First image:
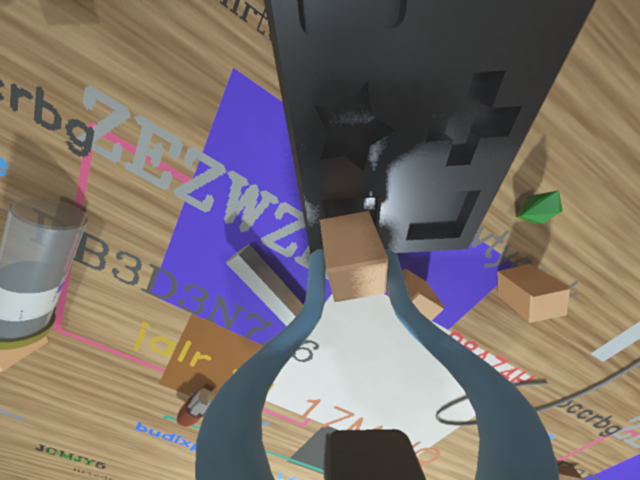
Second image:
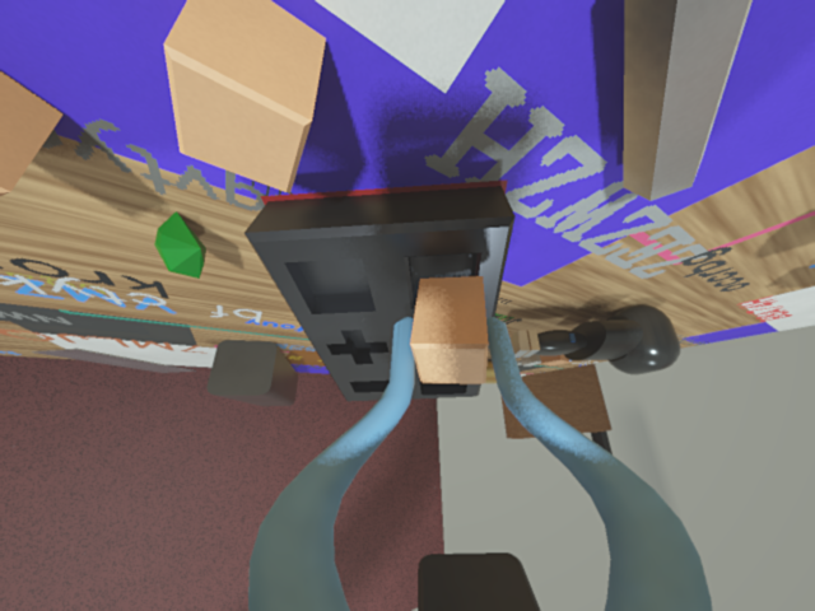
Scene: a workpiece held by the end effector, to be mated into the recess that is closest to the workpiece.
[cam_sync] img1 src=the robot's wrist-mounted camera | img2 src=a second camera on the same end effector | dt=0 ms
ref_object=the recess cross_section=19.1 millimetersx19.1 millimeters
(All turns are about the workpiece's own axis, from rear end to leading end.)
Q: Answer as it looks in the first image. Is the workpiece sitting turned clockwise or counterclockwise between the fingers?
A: Counterclockwise
